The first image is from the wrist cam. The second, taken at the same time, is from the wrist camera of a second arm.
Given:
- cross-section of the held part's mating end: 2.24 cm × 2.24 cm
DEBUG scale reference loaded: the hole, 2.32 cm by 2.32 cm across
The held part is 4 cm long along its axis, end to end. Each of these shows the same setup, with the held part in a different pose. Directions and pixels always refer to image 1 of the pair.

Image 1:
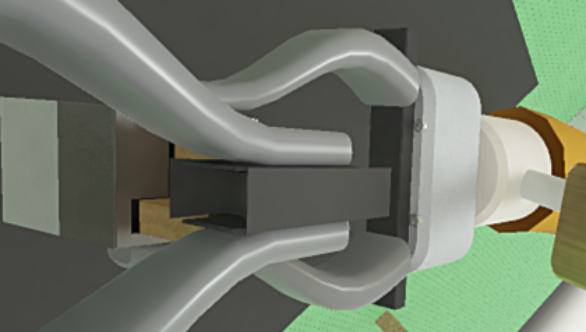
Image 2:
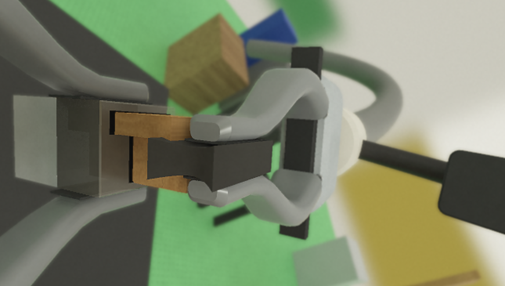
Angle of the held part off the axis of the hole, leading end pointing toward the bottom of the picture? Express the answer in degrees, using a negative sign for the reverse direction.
0
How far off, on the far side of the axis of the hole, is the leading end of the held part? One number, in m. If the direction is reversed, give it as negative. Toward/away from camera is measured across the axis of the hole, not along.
0.0000
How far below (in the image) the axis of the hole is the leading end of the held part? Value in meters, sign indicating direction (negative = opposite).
0.0000

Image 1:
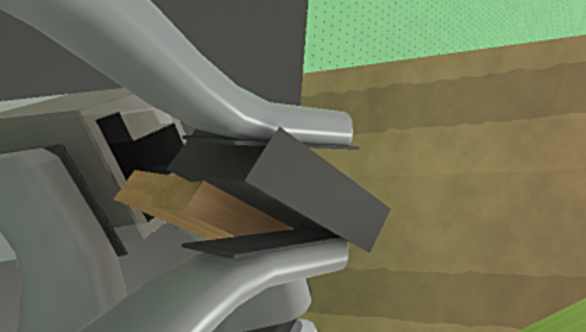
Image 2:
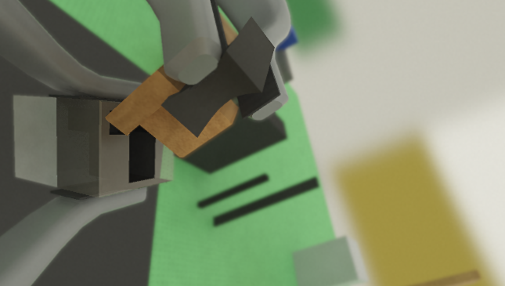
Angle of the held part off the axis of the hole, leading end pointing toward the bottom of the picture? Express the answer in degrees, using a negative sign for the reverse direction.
-10
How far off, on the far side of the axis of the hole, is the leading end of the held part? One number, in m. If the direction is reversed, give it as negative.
-0.0065
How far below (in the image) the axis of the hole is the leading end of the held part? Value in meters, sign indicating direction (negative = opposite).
0.0060

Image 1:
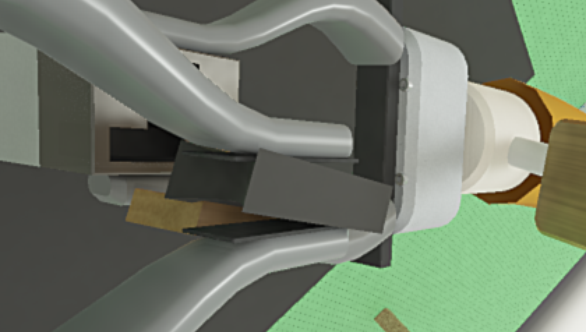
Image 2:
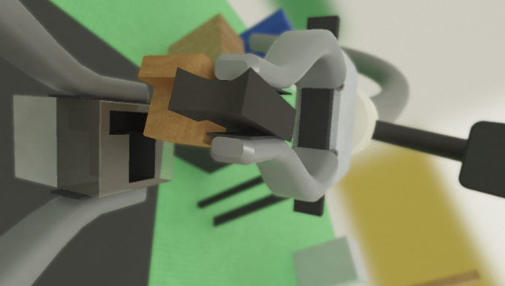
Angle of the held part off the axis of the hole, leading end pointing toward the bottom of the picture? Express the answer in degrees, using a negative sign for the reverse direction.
0
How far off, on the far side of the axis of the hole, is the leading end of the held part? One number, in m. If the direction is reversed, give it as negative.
0.0012
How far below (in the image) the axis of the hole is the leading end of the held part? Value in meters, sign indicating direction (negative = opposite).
0.0143

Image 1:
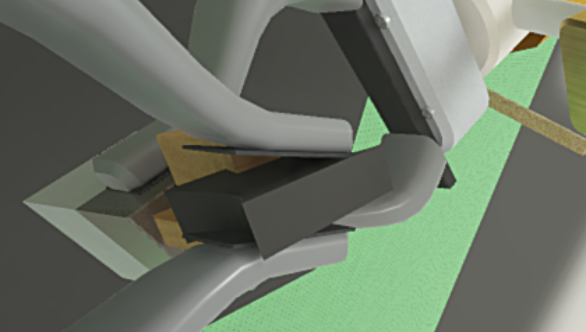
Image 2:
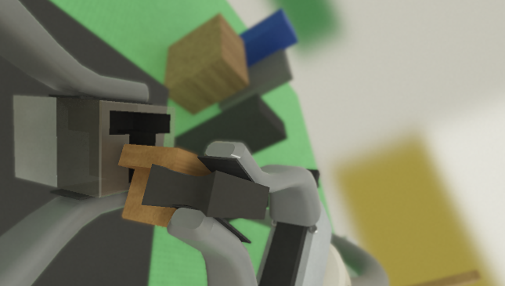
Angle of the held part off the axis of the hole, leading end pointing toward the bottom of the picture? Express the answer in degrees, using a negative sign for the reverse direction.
-2
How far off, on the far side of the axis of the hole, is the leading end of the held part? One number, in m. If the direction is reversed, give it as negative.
-0.0094
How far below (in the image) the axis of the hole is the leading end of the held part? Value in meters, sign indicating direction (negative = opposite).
-0.0086
